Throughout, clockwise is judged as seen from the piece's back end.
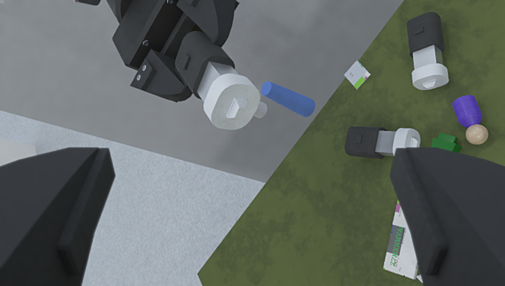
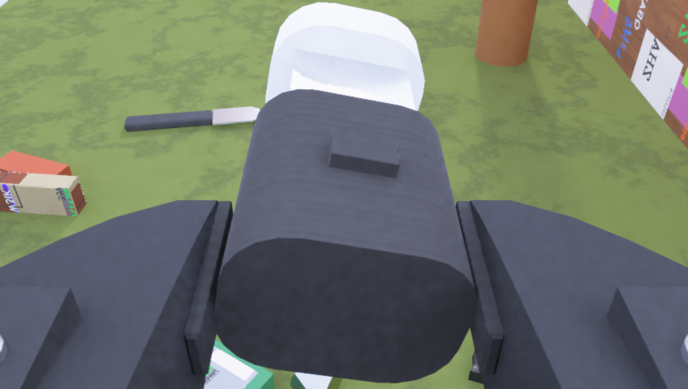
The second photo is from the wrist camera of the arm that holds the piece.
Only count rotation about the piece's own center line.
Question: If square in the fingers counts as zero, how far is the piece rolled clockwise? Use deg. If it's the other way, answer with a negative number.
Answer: 11.8
